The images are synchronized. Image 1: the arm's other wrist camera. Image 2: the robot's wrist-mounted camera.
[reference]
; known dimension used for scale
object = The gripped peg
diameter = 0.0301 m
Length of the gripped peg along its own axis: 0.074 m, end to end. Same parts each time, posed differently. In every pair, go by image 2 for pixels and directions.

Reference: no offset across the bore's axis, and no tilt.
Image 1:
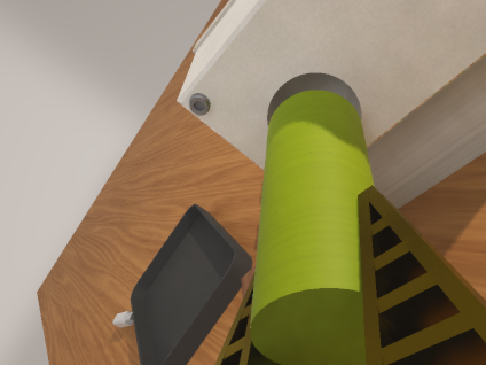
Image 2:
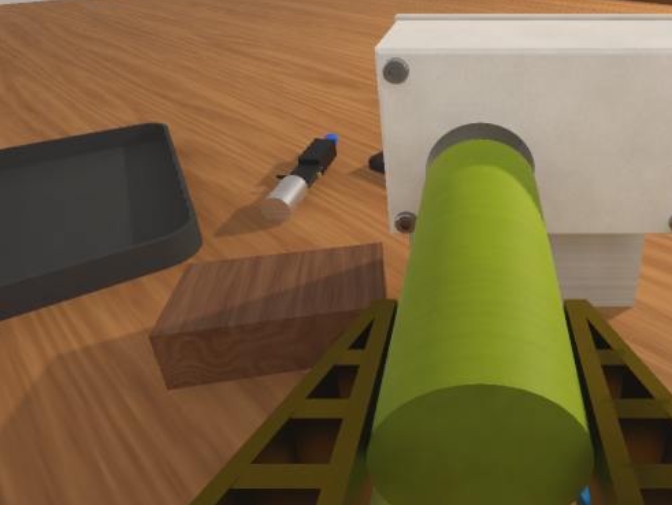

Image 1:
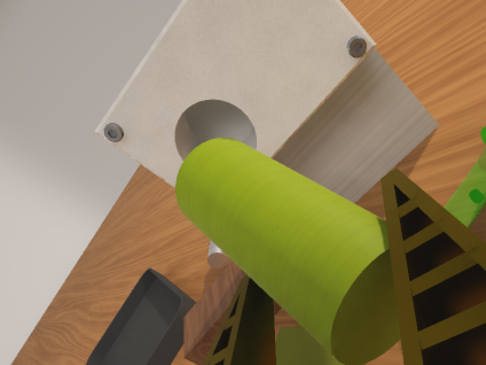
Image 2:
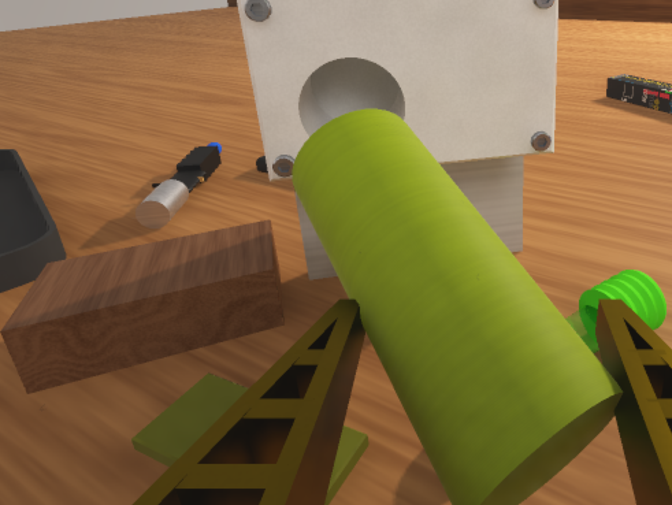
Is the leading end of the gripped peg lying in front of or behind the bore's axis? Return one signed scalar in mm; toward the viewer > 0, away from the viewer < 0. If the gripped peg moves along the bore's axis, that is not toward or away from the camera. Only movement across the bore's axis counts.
-2.6
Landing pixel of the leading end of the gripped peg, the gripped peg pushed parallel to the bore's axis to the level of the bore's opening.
[358, 117]
